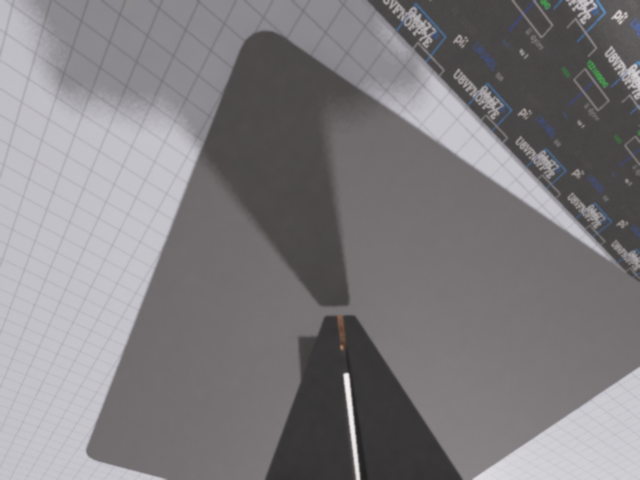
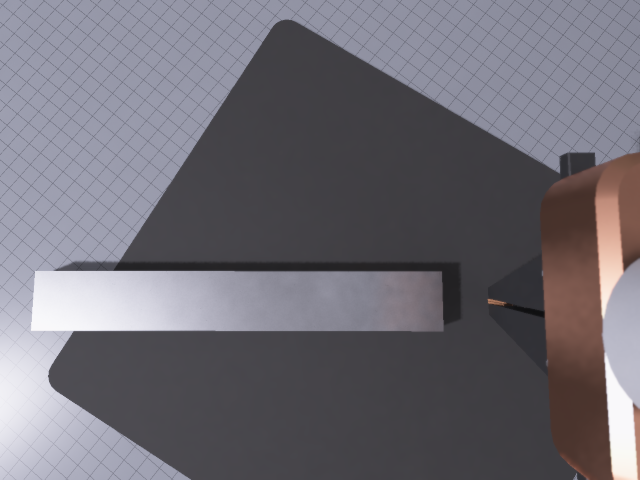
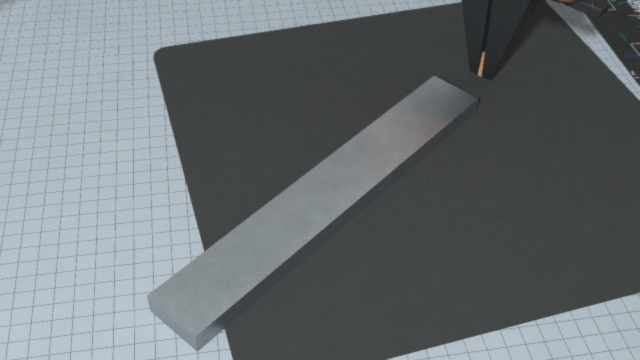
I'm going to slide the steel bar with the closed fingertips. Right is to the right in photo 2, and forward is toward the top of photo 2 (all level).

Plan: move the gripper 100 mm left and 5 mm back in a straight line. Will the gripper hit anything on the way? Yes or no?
Yes
